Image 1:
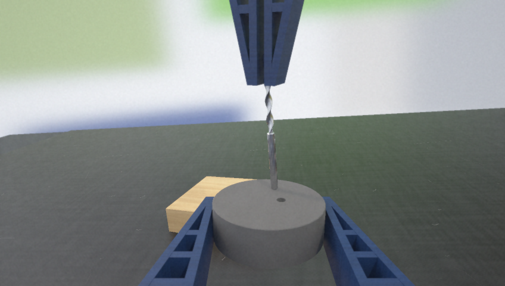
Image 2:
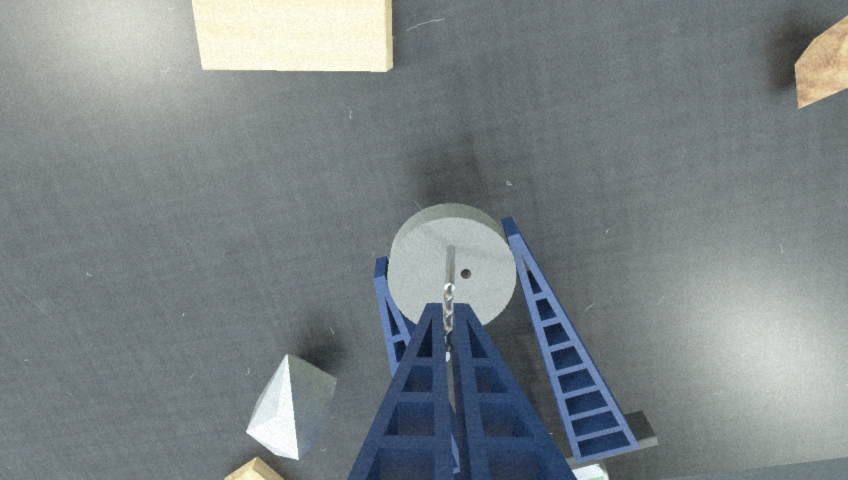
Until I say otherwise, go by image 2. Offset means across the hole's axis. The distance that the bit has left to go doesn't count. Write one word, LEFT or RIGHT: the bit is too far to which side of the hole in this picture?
LEFT
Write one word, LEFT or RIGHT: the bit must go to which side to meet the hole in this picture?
RIGHT
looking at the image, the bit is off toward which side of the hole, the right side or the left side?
the left side
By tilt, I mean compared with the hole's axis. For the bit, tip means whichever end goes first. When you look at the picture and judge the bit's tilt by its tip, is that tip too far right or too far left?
The tip is too far right.
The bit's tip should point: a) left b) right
a
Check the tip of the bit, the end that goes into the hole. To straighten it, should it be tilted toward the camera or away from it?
Away from it
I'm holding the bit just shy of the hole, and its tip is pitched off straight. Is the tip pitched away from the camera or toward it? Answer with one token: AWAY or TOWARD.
TOWARD
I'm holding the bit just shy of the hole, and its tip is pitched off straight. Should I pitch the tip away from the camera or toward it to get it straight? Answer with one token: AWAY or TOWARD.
AWAY
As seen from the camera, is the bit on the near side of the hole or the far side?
near
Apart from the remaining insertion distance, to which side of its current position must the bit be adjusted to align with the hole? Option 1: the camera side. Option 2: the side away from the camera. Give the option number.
2
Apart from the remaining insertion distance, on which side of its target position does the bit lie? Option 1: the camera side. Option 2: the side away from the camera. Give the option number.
1
